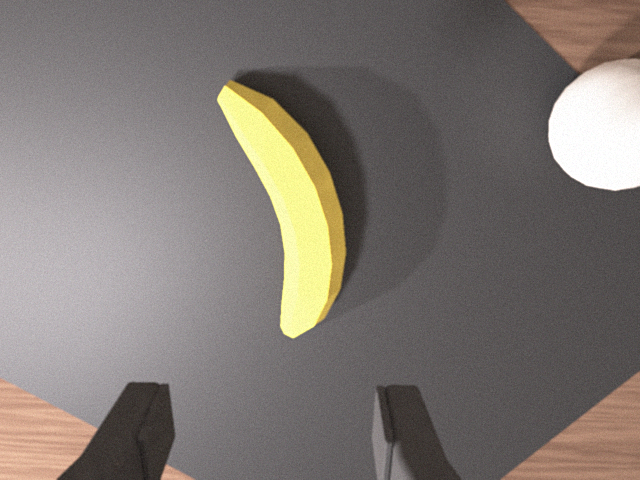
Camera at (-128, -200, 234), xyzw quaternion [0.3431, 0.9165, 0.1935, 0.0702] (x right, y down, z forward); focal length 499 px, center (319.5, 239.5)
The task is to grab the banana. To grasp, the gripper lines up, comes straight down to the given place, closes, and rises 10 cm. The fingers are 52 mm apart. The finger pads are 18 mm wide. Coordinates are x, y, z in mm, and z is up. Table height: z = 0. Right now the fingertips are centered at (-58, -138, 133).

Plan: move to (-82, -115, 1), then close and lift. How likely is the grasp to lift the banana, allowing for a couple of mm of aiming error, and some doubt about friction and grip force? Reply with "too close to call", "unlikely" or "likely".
unlikely

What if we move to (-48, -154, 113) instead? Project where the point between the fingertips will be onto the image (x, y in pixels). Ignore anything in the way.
(216, 348)

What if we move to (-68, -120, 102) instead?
(340, 358)
